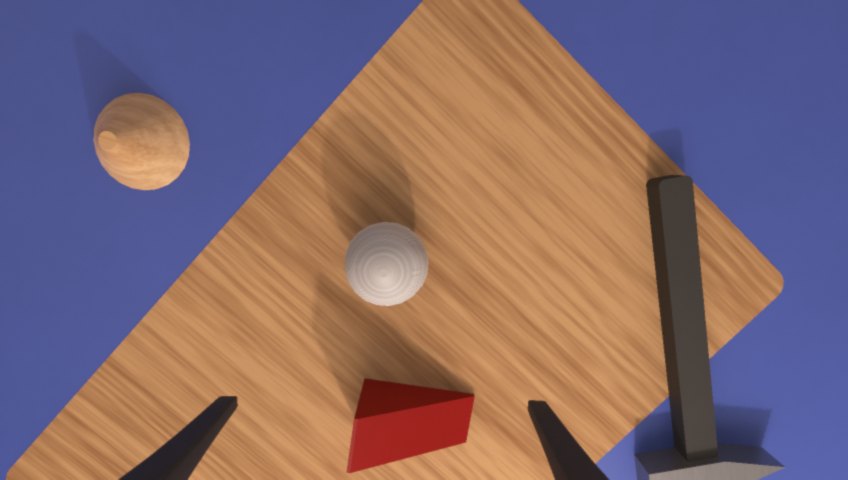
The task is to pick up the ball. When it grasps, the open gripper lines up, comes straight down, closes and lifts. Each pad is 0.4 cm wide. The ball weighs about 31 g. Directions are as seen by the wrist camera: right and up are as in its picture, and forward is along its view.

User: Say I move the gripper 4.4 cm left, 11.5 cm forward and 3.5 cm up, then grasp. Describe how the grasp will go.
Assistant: A finger hits the ball on the way in.

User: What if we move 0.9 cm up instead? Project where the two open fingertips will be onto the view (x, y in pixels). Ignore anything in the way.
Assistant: [238, 372] and [528, 376]

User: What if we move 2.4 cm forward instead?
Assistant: [264, 378] and [513, 382]

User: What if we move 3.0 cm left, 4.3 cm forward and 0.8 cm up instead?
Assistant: [203, 343] and [428, 346]

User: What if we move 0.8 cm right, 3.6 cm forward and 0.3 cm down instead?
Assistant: [296, 376] and [528, 379]

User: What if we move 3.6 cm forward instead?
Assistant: [274, 369] and [507, 372]

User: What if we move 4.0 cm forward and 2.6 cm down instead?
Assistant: [276, 434] and [504, 437]

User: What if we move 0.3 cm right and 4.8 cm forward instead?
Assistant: [290, 361] and [508, 364]
